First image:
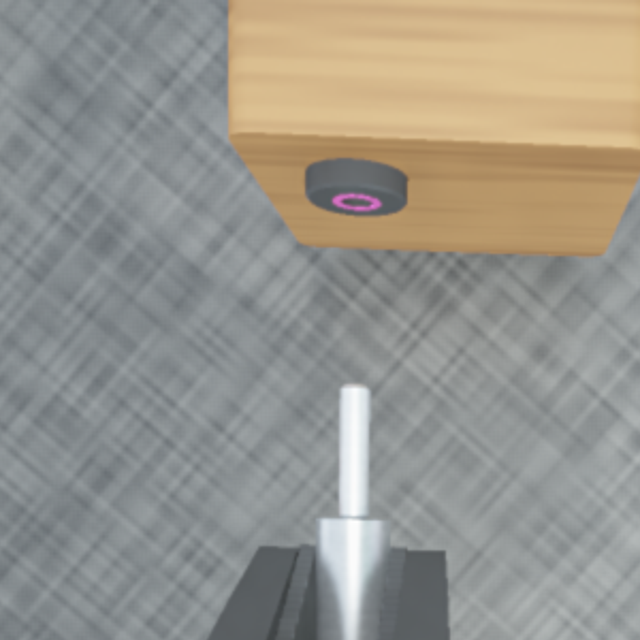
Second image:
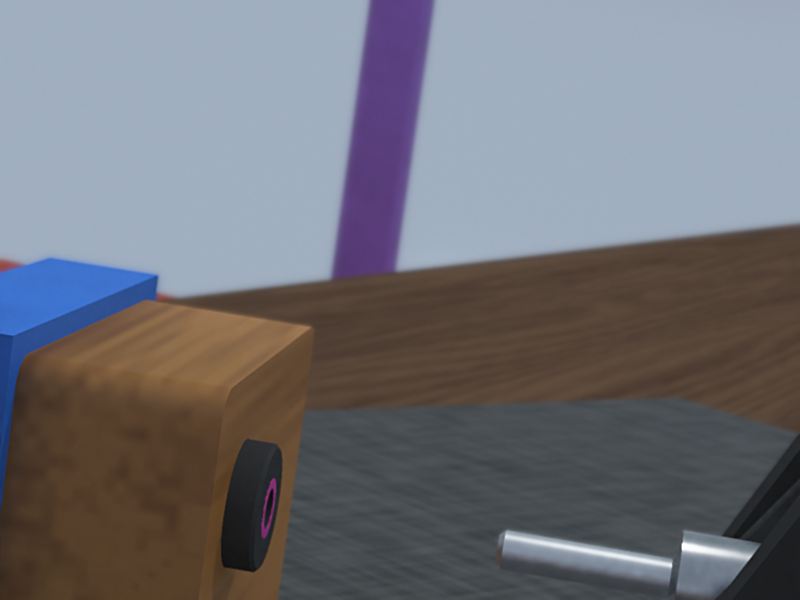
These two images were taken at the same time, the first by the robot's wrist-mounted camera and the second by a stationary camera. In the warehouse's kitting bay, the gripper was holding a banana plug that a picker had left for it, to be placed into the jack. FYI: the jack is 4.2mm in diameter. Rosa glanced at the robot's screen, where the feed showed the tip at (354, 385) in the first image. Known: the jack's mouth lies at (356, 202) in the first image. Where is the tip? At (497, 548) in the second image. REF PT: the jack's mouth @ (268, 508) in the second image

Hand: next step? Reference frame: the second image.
It's lined up and straight, so slide it straight in.
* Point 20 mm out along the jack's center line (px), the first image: (355, 356)
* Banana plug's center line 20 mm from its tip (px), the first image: (353, 534)
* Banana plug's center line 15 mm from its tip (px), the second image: (645, 574)
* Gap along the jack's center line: 23.7 mm
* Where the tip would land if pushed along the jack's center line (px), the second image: (268, 509)
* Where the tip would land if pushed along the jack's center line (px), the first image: (356, 202)
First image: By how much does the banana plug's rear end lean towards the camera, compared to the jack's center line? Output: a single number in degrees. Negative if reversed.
0
